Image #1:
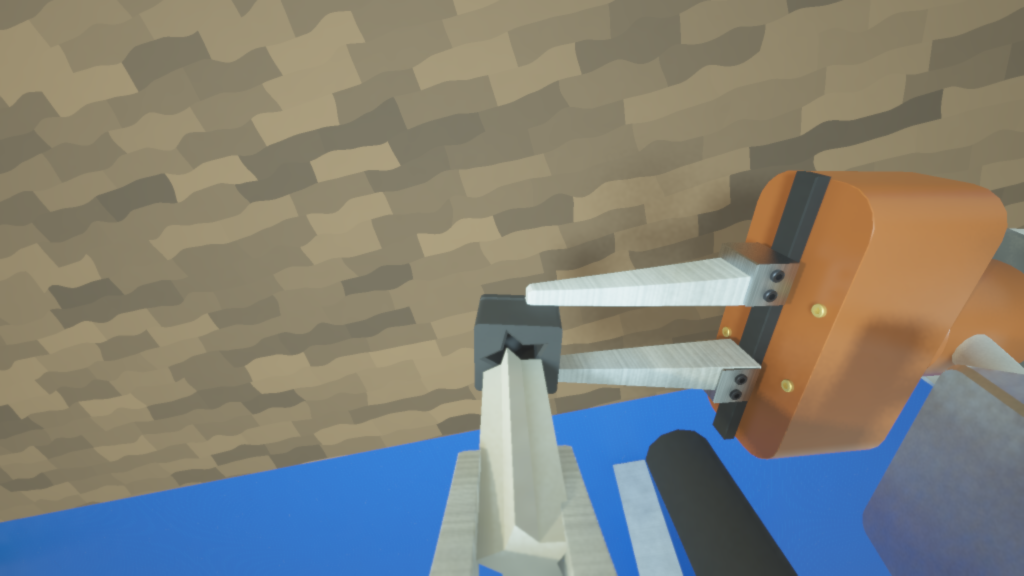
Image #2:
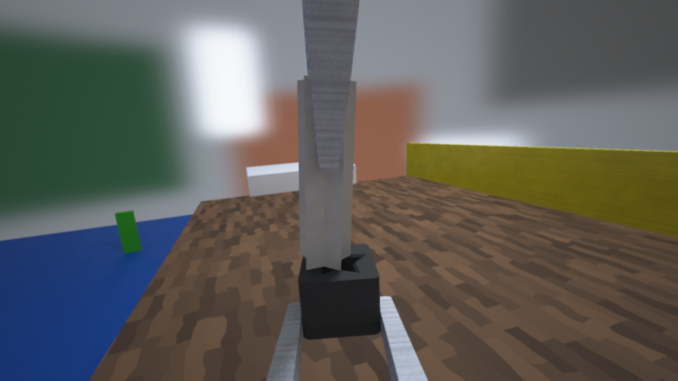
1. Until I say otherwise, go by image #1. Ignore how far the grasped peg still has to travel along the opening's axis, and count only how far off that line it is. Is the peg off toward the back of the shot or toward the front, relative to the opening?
Toward the back

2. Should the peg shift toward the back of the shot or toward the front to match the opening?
Toward the front

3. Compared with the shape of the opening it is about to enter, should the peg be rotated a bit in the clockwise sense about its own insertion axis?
No

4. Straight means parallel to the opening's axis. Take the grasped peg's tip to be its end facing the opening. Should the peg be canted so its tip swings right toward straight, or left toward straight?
Right

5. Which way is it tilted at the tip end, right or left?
left

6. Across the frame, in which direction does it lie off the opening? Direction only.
left

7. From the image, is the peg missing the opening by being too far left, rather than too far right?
Yes

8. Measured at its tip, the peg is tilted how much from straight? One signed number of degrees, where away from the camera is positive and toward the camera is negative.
+4°

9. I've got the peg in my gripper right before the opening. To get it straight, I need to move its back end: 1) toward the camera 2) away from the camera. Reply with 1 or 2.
2
